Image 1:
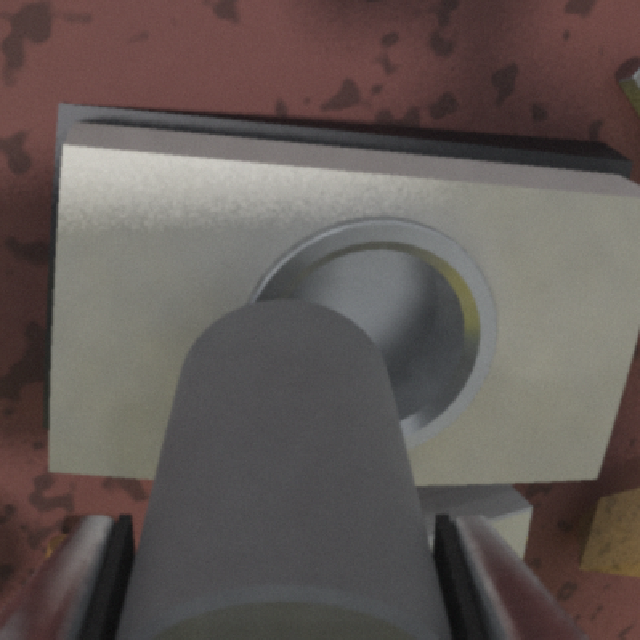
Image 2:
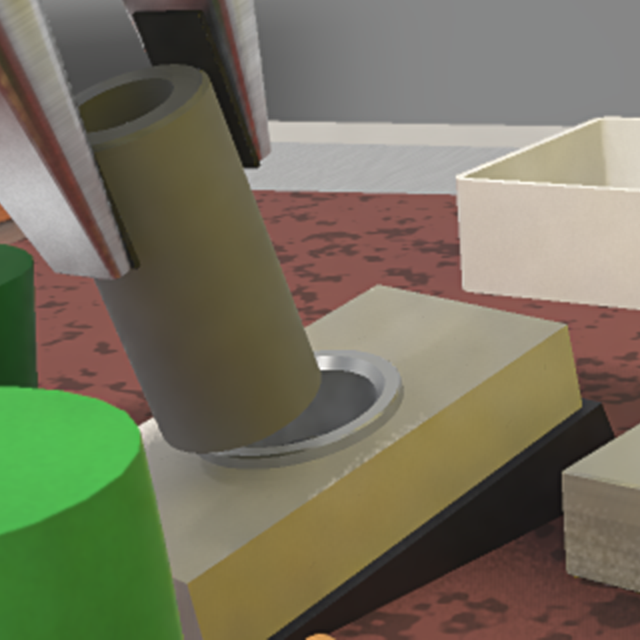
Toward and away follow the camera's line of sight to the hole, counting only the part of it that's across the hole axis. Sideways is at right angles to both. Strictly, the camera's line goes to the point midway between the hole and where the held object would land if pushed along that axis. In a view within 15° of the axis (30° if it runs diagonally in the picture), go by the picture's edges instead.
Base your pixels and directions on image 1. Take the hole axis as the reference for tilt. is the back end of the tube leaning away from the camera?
no
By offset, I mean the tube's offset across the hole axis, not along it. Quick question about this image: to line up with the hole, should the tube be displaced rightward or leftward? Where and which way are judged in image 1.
It should be displaced rightward.
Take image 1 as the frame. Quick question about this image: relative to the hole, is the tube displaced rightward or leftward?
It's displaced leftward.
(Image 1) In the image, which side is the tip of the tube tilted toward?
Right
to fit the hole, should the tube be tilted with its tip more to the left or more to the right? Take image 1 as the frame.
left
